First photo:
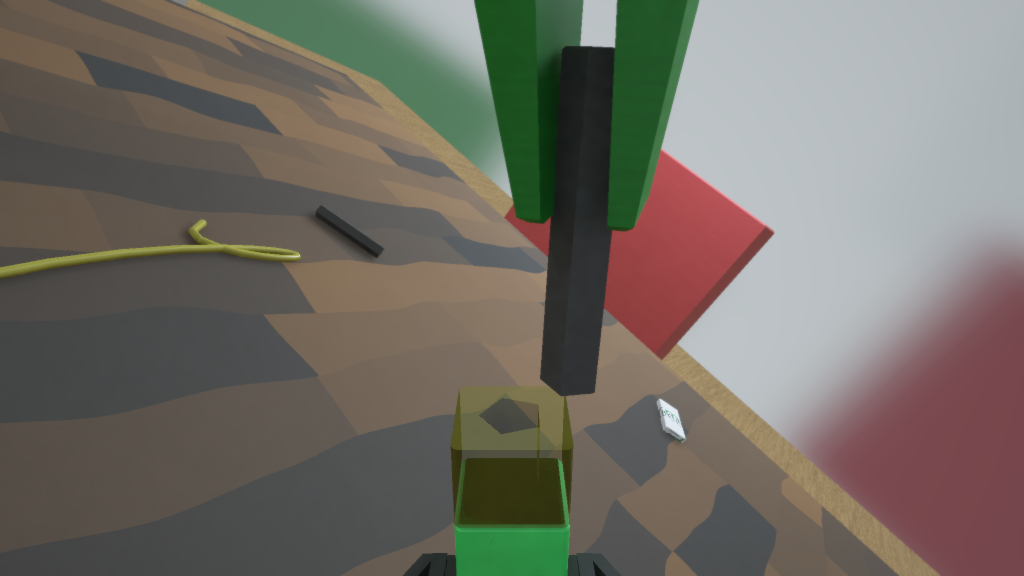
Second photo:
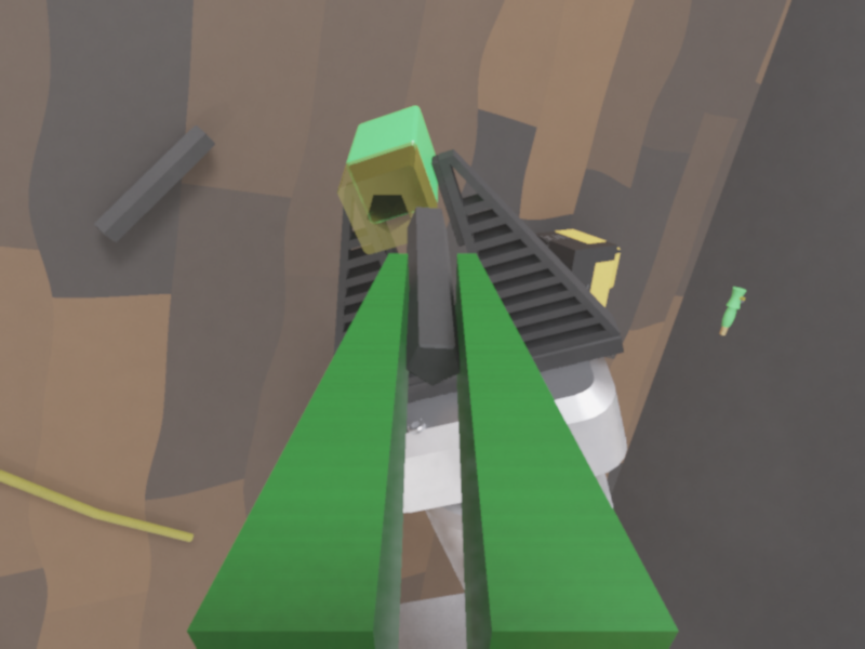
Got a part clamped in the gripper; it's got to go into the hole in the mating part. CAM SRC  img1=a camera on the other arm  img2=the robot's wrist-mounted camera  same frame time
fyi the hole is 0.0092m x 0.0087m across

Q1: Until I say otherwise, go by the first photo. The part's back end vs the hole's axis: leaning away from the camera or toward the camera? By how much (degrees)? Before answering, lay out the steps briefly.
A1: Tip at (569, 383)
30 mm back along its center line: (588, 165)
If it were straight, that would be at (578, 165)
The difference has a component of 0.2 px away from the camera
At about 1.54 px/mm, that's 0.2 / 1.54 = 0.1 mm
Its back end leans asin(0.1 / 30) = 0° that way
So: 0°
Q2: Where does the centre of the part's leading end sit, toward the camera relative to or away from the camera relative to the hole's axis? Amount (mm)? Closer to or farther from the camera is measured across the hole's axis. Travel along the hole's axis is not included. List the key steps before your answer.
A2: The first photo: tip at (569, 383), hole at (511, 415)
The second photo: tip at (427, 222), hole at (388, 212)
Let g be the gap along the axis, d the offset away from the first photo's camera, and s the offset to the right in the first photo
s ≈ 8.1 mm
In the first photo it looks 4.3 mm out along the axis: 0.83 g + 0.56 d - 0.03 s = 4.3
In the second photo it looks 0.8 mm out along the axis: 0.45 g - 0.81 d - 0.38 s = 0.8
Solving: g = 6.3 mm, d = -1.3 mm
So: 1.3 mm toward
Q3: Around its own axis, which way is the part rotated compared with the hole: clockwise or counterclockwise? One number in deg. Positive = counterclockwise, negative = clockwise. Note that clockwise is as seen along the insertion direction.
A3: -5
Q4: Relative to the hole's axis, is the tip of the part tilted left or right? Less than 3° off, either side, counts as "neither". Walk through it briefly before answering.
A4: Tip at (569, 383)
30 mm back along its center line: (588, 165)
If it were straight, that would be at (578, 165)
The difference has a component of 10.2 px right
At about 8.42 px/mm, that's 10.2 / 8.42 = 1.2 mm
Its back end leans asin(1.2 / 30) = 2° that way, so its tip points left
So: neither
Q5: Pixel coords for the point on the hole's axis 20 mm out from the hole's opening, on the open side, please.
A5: (511, 287)
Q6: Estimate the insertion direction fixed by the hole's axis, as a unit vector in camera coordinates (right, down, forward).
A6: [0.00, 0.93, 0.37]
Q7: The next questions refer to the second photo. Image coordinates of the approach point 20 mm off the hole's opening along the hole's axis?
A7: (380, 262)
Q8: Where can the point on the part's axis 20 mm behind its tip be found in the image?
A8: (430, 276)
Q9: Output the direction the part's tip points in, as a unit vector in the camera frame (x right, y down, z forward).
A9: [-0.03, -0.59, 0.81]
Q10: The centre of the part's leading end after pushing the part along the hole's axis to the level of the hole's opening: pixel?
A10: (427, 208)
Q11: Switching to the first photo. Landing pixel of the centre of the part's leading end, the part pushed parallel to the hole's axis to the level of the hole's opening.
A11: (567, 422)
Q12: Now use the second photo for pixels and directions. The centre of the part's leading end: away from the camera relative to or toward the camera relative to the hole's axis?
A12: toward
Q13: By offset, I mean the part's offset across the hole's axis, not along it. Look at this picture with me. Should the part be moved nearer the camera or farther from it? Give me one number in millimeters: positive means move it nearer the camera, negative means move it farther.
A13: -1.7 mm
